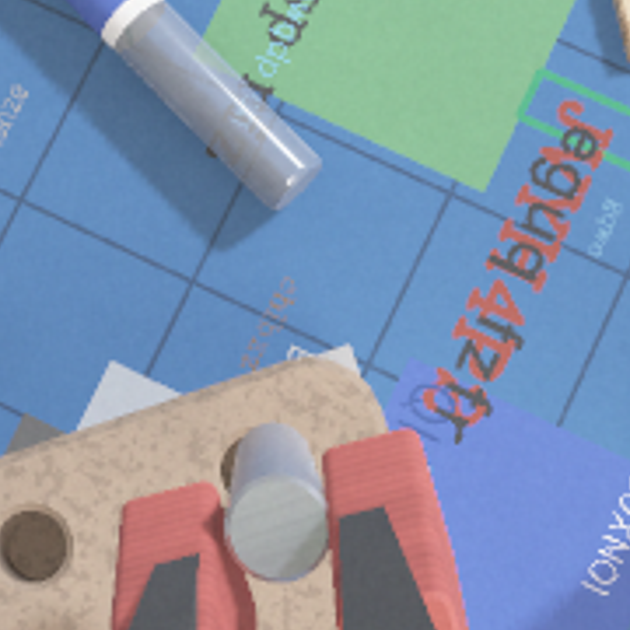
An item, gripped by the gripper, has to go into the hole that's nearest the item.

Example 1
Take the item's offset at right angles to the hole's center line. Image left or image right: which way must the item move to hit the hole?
Image left
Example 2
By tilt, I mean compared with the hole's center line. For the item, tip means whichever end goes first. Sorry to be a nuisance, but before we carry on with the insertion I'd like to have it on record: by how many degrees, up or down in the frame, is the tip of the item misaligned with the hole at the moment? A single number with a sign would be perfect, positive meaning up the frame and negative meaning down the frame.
+6°
